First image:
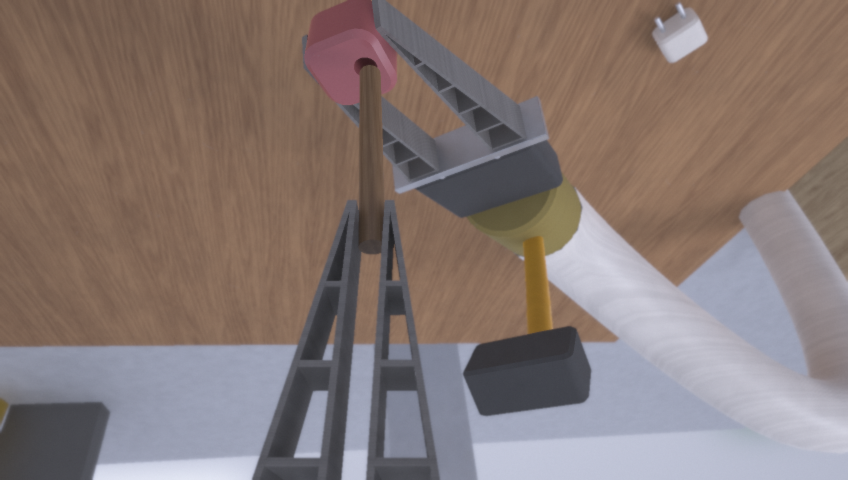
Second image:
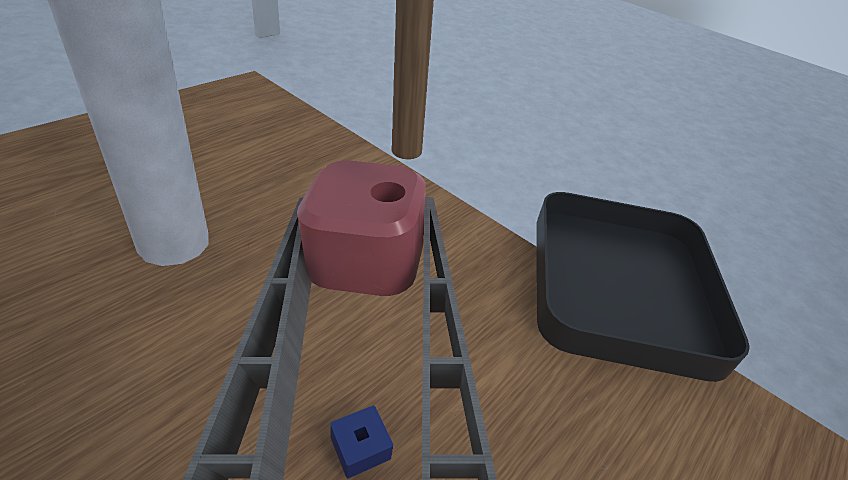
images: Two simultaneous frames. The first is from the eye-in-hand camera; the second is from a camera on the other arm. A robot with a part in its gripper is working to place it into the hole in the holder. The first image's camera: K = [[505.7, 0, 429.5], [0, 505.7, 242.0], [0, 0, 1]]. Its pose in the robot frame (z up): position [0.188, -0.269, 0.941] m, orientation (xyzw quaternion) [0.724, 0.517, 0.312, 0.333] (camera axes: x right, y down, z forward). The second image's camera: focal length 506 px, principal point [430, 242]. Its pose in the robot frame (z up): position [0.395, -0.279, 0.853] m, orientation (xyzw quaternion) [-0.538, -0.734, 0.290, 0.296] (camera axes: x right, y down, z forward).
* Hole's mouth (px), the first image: [365, 67]
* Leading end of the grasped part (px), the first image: [370, 74]
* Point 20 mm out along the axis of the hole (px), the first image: [363, 104]
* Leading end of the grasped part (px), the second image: [406, 150]
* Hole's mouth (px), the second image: [387, 191]
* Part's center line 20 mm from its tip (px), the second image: [411, 70]
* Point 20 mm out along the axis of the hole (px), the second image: [386, 118]
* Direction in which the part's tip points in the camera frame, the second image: [-0.08, 0.74, 0.67]
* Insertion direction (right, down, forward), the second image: [-0.04, 0.76, 0.65]
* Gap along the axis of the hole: 10.1 mm
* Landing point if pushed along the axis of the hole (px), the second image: [406, 185]
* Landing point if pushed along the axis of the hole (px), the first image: [371, 56]

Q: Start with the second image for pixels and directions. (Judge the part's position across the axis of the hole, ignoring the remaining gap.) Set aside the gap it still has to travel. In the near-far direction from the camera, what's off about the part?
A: It's too far from the camera.

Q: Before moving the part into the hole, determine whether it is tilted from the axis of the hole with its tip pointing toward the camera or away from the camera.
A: Away

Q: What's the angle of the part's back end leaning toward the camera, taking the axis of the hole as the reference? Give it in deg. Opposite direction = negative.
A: 2

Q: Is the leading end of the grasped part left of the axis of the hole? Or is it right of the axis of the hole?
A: Right

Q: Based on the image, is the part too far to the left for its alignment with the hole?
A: No

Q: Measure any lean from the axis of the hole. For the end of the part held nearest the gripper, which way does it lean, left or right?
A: right

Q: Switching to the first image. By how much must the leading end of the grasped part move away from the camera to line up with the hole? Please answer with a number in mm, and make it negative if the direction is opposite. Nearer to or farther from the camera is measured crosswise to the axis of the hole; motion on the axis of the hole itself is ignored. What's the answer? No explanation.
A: 5.1
